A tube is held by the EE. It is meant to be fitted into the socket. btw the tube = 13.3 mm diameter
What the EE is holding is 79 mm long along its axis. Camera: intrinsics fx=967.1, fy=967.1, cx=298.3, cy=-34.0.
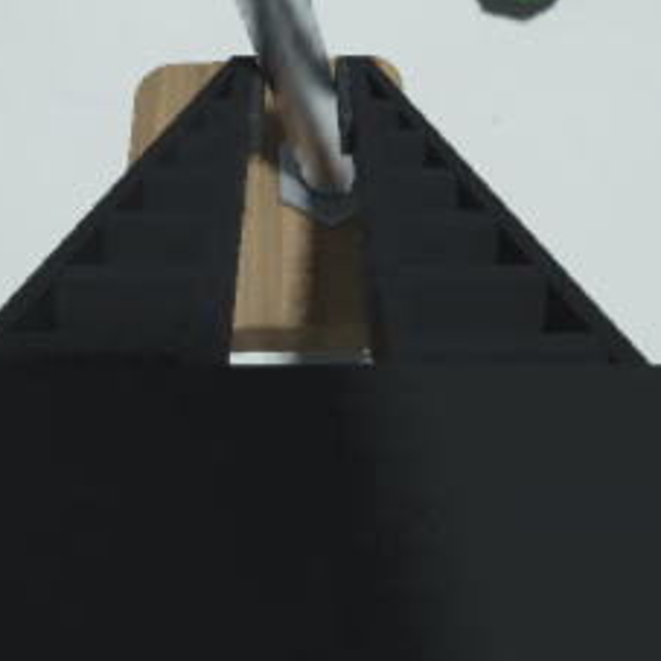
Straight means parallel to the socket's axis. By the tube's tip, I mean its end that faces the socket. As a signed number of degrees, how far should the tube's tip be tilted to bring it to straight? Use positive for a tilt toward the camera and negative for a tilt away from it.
-5°
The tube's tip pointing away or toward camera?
toward
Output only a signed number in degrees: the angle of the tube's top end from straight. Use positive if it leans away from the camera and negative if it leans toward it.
5
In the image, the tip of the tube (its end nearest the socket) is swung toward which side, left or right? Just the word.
right
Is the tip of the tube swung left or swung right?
It's swung right.
